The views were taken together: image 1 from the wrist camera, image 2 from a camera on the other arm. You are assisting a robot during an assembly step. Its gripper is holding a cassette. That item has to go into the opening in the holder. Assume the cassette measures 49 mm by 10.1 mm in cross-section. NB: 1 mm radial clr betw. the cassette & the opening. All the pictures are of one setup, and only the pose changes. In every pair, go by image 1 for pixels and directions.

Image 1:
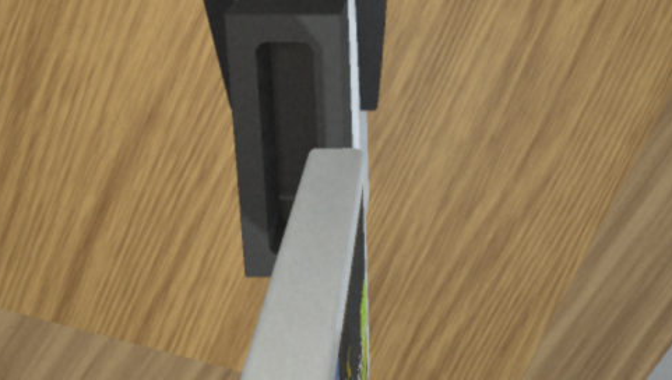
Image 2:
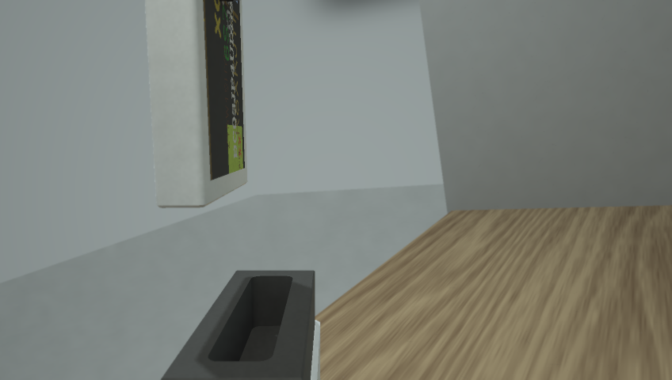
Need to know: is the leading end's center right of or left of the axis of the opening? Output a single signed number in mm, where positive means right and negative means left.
15.8
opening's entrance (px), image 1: (290, 153)

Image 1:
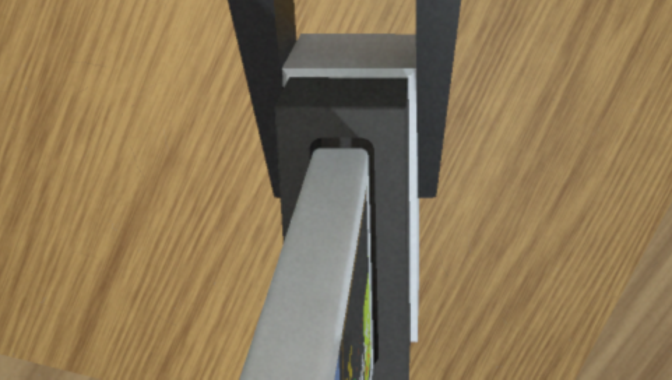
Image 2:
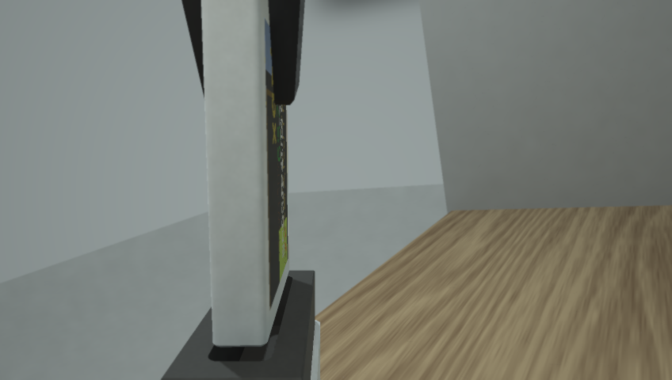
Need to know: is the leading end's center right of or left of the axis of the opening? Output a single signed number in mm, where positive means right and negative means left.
0.0
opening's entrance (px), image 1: (345, 257)

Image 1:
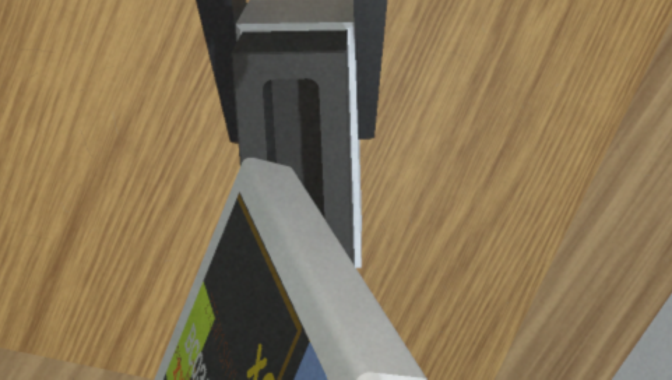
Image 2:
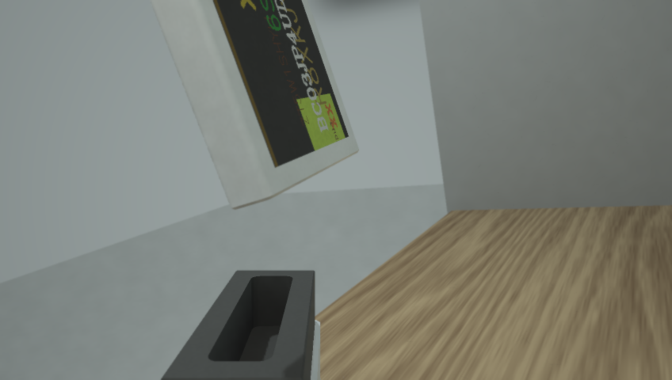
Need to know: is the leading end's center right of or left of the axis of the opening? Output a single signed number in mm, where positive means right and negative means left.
-10.2
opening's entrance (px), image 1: (296, 185)
